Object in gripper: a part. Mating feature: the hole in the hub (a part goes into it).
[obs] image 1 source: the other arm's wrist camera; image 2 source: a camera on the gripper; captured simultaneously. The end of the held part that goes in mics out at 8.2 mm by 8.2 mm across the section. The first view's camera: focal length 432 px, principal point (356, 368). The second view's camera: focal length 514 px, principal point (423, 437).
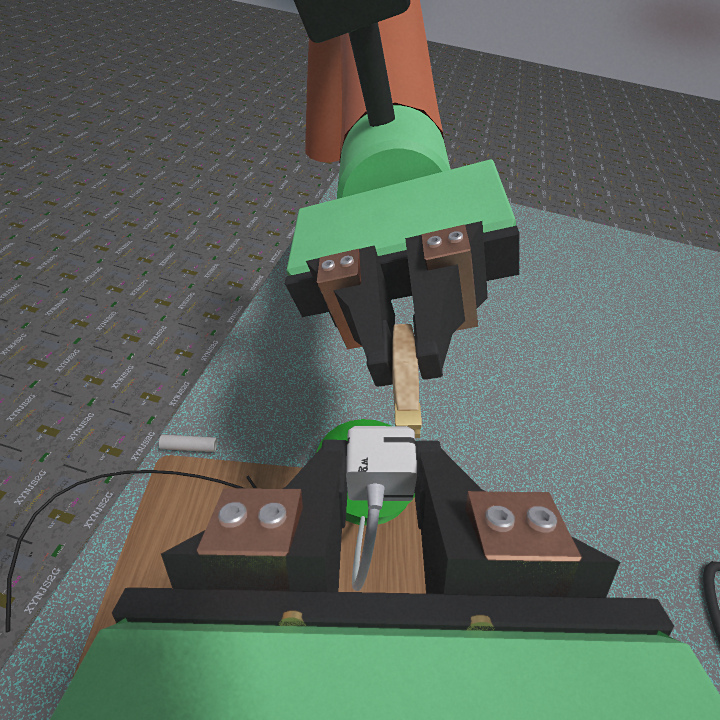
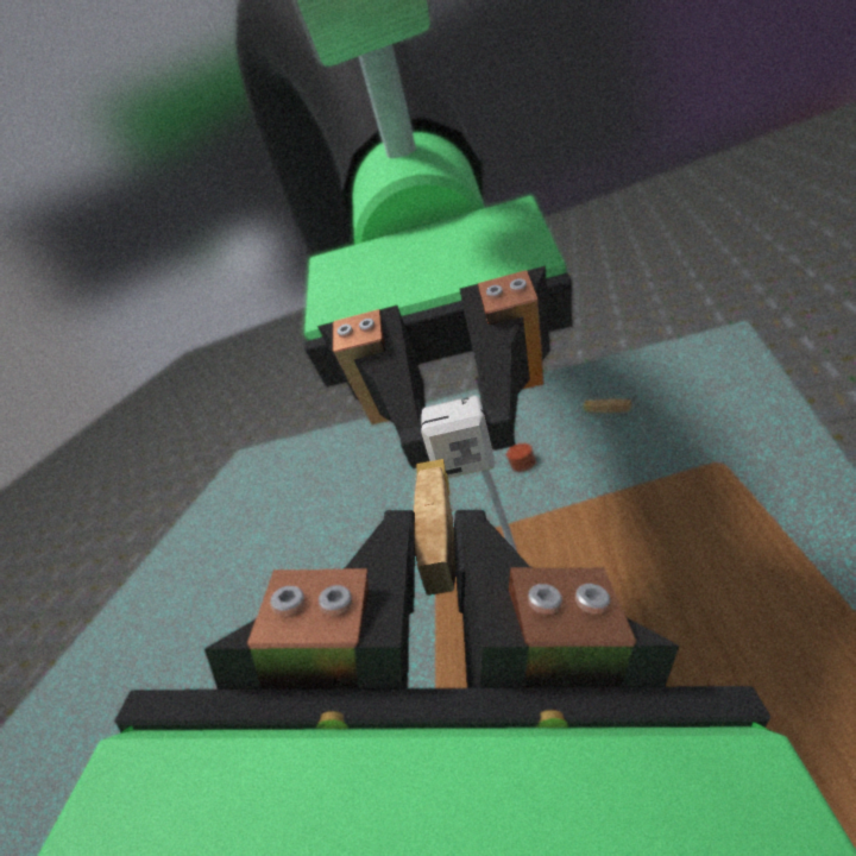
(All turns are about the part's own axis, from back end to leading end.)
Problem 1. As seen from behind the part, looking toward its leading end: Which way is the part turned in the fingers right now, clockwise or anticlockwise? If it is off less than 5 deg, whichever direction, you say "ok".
Anticlockwise
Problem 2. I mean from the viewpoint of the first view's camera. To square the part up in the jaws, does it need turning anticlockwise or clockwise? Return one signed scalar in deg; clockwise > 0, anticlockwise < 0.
-13
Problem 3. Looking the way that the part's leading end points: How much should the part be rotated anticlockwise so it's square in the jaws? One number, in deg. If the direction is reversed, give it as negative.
-13
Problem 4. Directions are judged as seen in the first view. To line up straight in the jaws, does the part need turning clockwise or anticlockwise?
Anticlockwise
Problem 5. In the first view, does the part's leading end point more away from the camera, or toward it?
Toward
